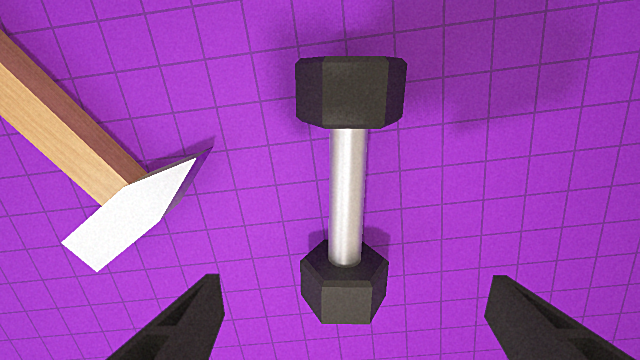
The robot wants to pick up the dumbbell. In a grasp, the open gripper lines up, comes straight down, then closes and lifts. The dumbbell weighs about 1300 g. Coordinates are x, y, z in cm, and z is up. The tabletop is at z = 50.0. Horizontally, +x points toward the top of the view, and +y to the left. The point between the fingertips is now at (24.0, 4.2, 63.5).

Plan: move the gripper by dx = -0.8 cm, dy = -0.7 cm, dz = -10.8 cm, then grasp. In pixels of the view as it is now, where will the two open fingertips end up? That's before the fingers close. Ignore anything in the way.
(283, 194) and (415, 194)

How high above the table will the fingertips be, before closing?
2.6 cm

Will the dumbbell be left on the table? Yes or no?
No
